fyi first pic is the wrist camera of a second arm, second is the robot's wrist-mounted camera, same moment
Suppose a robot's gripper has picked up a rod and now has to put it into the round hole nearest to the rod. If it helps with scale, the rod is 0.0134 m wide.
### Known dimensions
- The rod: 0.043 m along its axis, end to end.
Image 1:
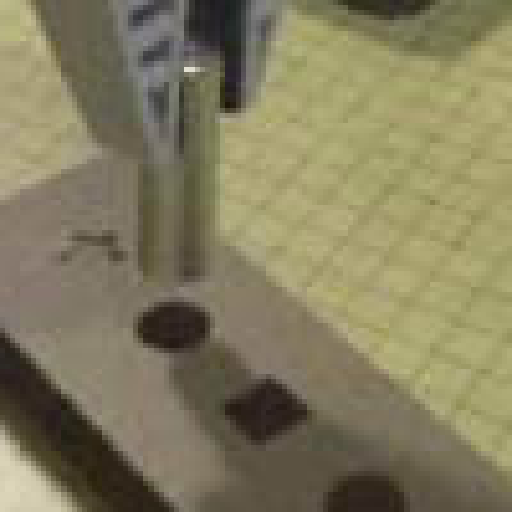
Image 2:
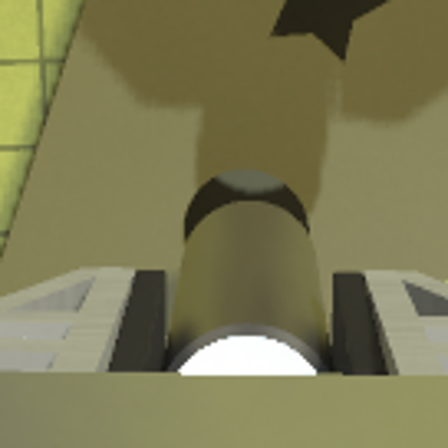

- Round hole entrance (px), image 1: (173, 326)
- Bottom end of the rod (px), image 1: (177, 264)
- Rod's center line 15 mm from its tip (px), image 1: (178, 192)
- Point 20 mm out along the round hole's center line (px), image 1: (168, 240)
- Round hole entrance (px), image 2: (245, 233)
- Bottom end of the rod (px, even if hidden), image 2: (249, 266)
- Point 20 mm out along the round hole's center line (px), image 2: (223, 282)
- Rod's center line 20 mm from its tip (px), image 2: (248, 326)
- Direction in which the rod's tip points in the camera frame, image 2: [-0.02, 0.00, 1.00]
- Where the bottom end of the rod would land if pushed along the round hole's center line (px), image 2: (262, 234)
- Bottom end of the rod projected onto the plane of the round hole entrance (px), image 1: (180, 320)

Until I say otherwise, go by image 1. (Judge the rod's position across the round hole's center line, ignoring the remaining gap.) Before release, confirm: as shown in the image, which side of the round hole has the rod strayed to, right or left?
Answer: Right

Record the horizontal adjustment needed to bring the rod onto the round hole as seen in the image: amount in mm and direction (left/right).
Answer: 1.2 mm left

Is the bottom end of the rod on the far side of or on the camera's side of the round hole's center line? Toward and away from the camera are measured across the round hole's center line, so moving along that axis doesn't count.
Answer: Far side

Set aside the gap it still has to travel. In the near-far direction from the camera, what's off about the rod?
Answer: It's too far from the camera.

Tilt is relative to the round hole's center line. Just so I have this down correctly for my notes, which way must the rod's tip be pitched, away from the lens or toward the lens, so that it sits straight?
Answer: Away

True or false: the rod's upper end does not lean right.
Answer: false

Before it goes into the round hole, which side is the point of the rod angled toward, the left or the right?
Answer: It's angled toward the left.
